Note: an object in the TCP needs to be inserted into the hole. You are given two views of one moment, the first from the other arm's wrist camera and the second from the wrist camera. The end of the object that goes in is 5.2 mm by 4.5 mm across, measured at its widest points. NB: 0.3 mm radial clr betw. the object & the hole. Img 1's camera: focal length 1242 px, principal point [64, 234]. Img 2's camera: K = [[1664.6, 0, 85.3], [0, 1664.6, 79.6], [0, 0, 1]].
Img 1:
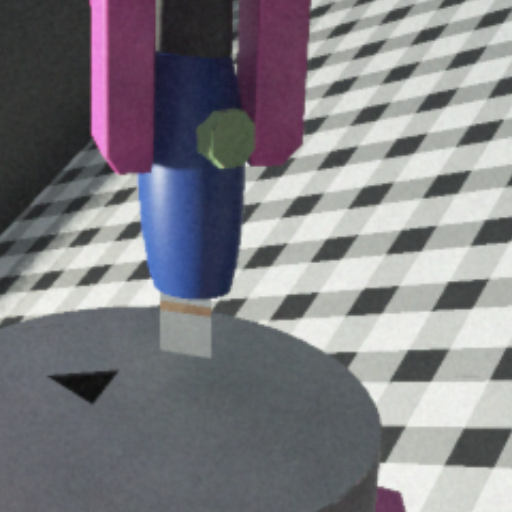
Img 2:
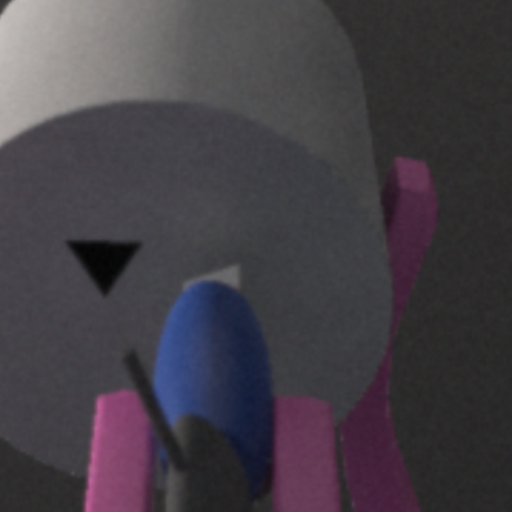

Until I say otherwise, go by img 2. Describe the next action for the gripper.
Tilt the object's tail end 6 deg away from the camera, pivoting on its leading end. Roll it 22 deg clockwise, as seen from its tail end. Move the object 10.0 mm left. Then slide it straight in.

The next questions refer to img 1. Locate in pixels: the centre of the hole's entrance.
[86, 383]

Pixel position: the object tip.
[192, 349]

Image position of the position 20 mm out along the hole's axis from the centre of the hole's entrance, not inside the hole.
[84, 182]

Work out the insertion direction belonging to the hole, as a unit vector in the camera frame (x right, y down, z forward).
[0.02, 0.93, 0.38]

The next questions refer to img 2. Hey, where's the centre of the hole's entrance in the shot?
[104, 260]

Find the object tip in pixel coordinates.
[217, 287]

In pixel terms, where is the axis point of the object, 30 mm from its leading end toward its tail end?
[211, 491]

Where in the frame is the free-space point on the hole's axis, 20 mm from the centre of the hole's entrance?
[86, 403]

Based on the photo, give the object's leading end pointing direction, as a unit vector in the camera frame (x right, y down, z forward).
[0.09, -0.36, 0.93]

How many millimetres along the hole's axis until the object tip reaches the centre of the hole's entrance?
3.0 mm

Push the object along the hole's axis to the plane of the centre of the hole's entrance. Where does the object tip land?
[217, 267]

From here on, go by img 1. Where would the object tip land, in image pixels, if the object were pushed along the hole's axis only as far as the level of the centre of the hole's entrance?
[191, 377]

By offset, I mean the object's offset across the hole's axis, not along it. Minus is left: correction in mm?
-9.9 mm
